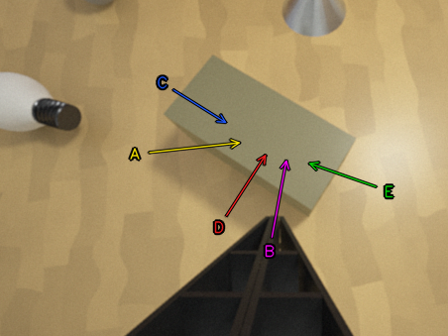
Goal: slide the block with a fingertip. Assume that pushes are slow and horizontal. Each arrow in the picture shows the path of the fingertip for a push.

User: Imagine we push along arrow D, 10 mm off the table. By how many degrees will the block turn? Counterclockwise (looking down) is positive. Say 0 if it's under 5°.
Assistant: 0
